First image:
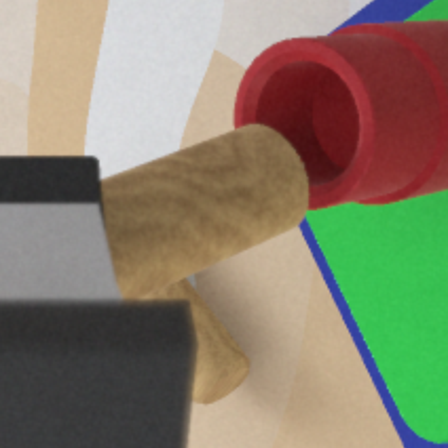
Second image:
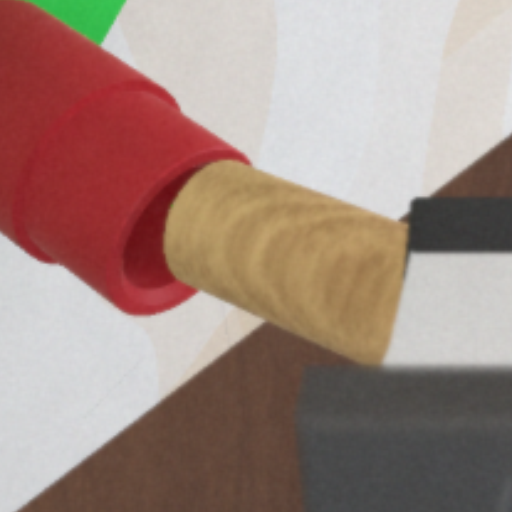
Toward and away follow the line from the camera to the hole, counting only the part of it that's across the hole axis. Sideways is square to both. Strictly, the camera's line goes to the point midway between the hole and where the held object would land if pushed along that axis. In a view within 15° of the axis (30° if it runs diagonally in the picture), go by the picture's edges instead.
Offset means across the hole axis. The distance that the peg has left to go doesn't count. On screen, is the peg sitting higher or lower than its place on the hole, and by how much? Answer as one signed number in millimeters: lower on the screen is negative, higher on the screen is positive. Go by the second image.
+3.6 mm
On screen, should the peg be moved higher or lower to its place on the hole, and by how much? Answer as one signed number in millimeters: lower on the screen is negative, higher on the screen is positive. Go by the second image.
-3.6 mm
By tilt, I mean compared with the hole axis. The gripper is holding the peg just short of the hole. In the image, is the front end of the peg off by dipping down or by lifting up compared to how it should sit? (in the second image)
down
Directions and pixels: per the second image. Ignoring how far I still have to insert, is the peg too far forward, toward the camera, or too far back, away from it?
It's too far forward.
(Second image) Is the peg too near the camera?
Yes
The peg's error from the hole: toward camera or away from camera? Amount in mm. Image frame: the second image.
Toward camera, 8.4 mm.
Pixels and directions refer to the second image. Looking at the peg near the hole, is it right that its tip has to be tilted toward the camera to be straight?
Yes
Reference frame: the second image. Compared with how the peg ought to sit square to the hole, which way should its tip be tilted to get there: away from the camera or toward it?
Toward it
